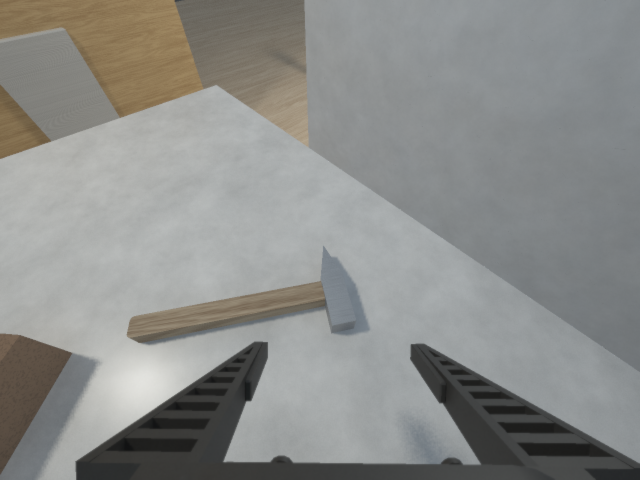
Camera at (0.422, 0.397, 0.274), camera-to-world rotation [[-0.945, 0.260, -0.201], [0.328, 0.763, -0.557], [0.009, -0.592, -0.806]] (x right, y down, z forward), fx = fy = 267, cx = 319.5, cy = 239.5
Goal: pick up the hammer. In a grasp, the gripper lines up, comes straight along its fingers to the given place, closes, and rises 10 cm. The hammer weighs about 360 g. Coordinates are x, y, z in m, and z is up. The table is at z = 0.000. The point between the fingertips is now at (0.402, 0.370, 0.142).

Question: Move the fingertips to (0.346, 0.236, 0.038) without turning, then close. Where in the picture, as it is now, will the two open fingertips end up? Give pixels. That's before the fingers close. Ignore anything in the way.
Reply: (304, 237) and (365, 237)

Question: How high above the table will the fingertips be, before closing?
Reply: 0.038 m

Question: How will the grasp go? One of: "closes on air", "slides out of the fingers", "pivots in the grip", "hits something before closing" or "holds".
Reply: closes on air

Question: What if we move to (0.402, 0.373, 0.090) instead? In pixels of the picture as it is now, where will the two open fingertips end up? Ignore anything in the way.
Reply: (281, 376) and (389, 377)

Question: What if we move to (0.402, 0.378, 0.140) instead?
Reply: (273, 369) and (418, 371)
